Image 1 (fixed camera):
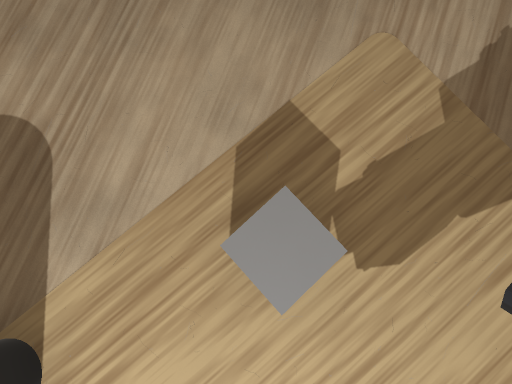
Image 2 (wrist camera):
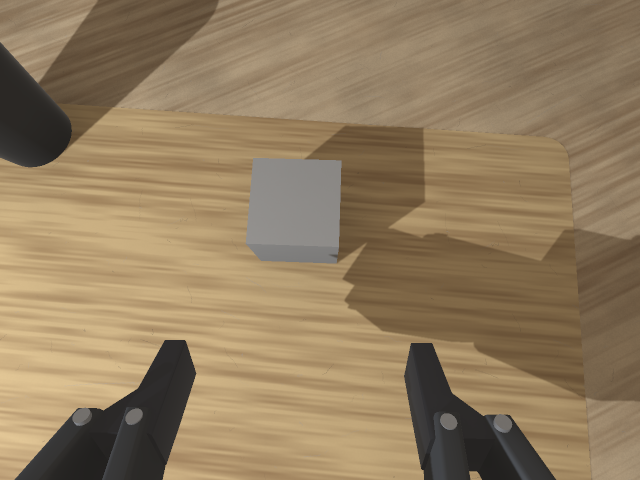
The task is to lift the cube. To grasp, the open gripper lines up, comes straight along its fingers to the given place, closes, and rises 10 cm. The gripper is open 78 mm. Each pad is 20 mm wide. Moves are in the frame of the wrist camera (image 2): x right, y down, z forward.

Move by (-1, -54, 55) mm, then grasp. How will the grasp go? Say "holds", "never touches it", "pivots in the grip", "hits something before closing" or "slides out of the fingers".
holds

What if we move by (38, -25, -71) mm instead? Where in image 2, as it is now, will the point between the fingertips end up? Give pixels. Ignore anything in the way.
(489, 340)

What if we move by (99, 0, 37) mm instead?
(519, 334)

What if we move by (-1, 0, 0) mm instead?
(296, 359)
